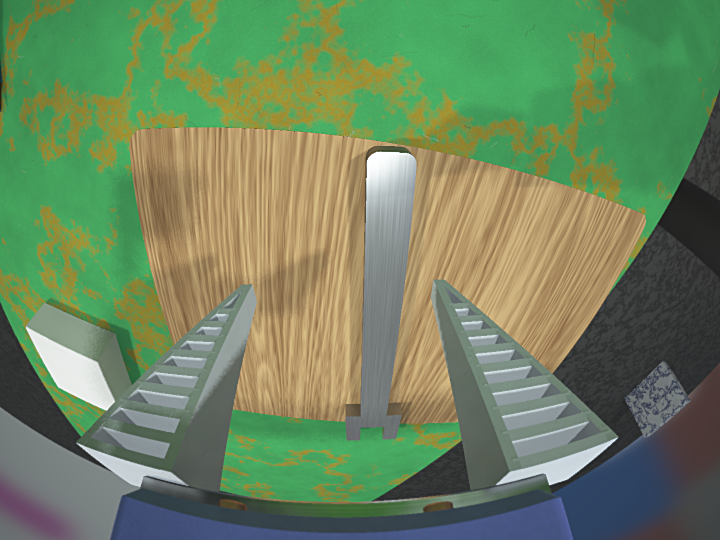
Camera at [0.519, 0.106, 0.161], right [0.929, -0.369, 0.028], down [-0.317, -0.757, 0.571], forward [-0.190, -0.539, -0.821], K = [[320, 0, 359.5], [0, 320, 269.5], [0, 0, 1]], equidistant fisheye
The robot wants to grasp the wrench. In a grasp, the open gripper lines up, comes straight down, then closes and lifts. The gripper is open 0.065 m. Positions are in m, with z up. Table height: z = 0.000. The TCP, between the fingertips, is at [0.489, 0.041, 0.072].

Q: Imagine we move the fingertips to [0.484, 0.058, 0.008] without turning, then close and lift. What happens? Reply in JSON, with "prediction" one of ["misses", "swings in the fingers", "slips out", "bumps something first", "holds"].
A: {"prediction": "bumps something first"}

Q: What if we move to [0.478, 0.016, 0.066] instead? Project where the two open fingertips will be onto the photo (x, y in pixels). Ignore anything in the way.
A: [267, 332] and [416, 329]

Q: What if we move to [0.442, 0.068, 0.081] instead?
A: [122, 290] and [275, 289]
